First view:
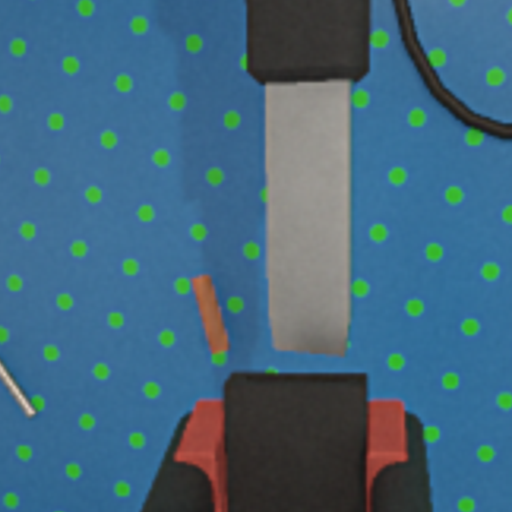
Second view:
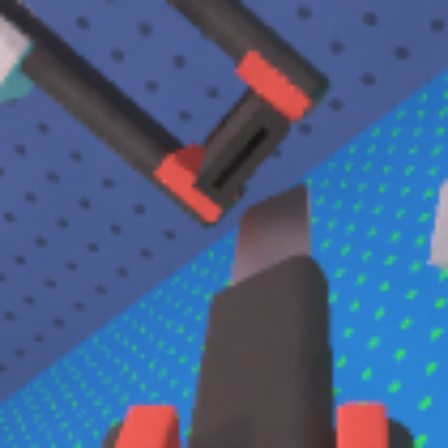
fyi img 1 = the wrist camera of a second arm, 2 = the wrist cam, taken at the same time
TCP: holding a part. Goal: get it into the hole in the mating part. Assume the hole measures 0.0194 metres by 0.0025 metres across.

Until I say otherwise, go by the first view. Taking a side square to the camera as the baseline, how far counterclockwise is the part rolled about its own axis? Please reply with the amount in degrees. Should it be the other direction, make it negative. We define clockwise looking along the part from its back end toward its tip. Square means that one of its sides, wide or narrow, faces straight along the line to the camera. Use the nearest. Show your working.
Across its tip, its midline runs from (275, 349) to (345, 356)
Square to the camera, that would run from (269, 353) to (349, 352)
So it's rolled about 29° clockwise
So: -29
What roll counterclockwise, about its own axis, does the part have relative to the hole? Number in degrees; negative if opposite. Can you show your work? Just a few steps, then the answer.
Across its tip, its midline runs from (275, 349) to (345, 356)
Matched to the hole, that would run from (270, 352) to (349, 353)
So it's rolled about 22° clockwise
So: -22
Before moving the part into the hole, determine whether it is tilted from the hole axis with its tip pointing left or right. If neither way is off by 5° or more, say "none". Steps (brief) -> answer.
Tip at (309, 352)
50 mm back along its center line: (308, 95)
If it were straight, that would be at (306, 94)
The difference has a component of 1.6 px right
At about 5.31 px/mm, that's 1.6 / 5.31 = 0.3 mm
Its back end leans asin(0.3 / 50) = 0° that way
So: none
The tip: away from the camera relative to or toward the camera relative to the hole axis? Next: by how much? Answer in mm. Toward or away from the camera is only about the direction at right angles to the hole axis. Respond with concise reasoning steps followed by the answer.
The first view: tip at (309, 352), hole at (297, 379)
The second view: tip at (275, 196), hole at (240, 158)
Let g be the gap along the axis, d the offset away from the first view's camera, and s the offset to the right in the first view
s ≈ 2.5 mm
In the first view it looks 5.3 mm out along the axis: 0.96 g + 0.28 d = 5.3
In the second view it looks 10.5 mm across the axis (right is positive): 0.96 d - 0.29 s = 10.5
Solving: g = 2.1 mm, d = 11.7 mm
So: Away, 11.7 mm
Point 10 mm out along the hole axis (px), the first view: (296, 327)
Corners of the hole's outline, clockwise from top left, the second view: (261, 126), (269, 132), (219, 190), (211, 184)
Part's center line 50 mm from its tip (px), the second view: (269, 285)
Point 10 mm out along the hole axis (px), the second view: (236, 171)
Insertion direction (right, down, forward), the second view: [-0.01, -0.43, 0.90]
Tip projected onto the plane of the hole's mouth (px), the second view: (275, 193)
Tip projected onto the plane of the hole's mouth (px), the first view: (309, 362)
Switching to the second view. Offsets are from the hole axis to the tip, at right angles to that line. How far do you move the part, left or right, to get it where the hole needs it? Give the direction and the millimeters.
10.1 mm left
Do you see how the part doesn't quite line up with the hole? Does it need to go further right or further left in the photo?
It needs to go further left.
